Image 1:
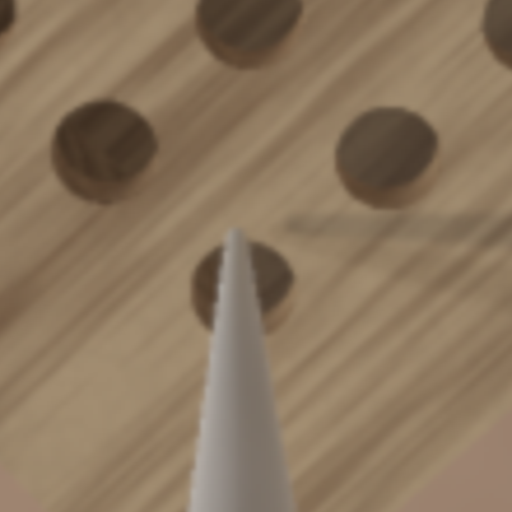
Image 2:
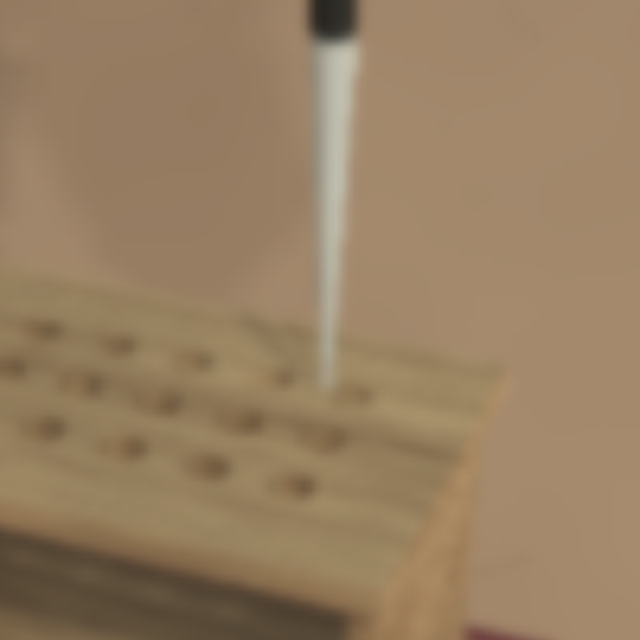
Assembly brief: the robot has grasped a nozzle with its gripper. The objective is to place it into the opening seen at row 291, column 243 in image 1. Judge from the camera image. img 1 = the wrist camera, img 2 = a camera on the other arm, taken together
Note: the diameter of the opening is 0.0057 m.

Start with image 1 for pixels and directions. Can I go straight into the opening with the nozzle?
Not yet. Move the nozzle 3.8 mm farther from the camera. Then guide it straight in.
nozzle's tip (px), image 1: [236, 237]
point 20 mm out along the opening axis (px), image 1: [240, 433]
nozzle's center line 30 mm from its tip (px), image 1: [241, 459]
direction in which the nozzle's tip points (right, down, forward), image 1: [-0.02, -0.18, 0.98]
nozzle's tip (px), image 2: [325, 386]
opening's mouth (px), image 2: [350, 396]
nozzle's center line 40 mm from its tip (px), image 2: [332, 84]
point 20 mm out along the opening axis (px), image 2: [357, 254]
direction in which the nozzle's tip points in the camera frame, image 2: [0.01, 0.87, 0.49]
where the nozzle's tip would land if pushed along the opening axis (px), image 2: [324, 404]
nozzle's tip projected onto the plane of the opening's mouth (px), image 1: [236, 222]
